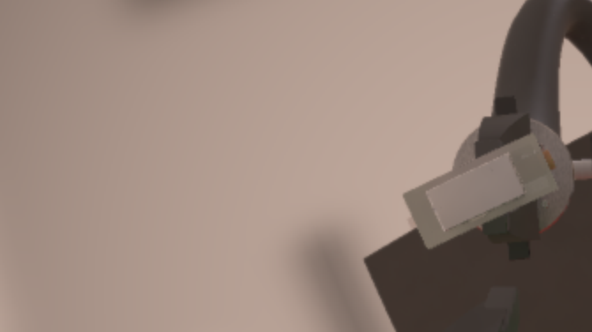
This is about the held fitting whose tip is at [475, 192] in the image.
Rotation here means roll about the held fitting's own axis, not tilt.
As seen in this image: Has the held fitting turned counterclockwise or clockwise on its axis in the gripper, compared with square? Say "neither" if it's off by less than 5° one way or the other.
counterclockwise
